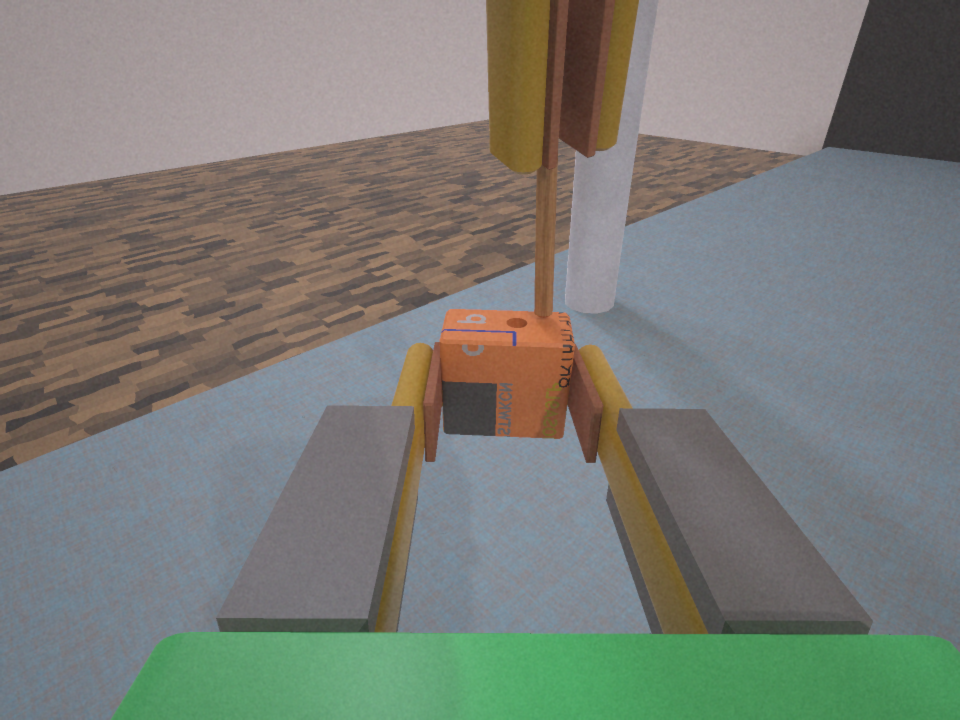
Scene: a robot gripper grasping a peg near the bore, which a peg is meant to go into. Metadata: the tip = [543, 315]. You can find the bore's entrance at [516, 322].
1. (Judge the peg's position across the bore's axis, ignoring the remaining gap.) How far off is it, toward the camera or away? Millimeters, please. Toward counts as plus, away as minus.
-3.3 mm
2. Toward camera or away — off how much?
3.3 mm away from the camera.
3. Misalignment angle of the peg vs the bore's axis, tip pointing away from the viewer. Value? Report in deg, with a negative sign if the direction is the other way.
-5
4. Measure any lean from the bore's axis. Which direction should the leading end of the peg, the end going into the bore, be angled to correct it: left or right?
left
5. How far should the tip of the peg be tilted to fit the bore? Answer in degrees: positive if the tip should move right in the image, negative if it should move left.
-3°
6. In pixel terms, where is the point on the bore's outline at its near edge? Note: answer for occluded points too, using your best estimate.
[516, 328]
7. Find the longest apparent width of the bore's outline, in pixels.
21
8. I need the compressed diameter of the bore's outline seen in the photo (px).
10
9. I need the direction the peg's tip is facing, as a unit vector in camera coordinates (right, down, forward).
[0.03, 0.88, 0.47]
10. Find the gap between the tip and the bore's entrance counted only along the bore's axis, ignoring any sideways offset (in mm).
1.2
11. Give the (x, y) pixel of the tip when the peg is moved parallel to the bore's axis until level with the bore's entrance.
[543, 318]
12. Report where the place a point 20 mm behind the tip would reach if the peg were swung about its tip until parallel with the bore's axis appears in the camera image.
[549, 246]
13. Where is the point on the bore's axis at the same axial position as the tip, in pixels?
[517, 319]
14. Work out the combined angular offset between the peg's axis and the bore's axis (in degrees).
5
